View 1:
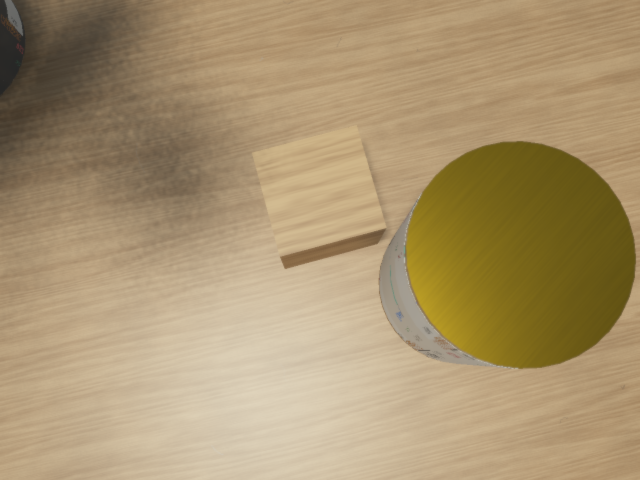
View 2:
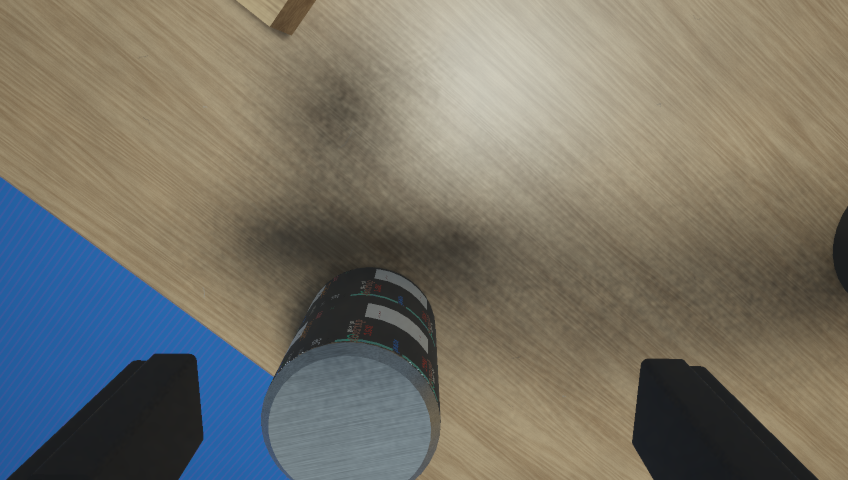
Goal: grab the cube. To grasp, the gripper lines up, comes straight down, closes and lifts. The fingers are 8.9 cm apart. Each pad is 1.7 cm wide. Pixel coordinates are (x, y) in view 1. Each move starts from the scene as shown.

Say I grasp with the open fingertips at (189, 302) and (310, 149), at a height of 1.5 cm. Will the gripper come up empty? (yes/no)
yes

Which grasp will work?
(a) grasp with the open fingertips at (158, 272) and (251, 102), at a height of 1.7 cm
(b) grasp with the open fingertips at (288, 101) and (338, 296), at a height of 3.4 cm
(b)

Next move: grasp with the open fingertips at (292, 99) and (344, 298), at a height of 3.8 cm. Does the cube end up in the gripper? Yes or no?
Yes

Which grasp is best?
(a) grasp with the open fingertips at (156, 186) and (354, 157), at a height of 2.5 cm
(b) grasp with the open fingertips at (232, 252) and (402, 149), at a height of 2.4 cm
(b)

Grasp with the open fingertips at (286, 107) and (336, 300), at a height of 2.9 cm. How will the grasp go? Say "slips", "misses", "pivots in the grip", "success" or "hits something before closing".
success
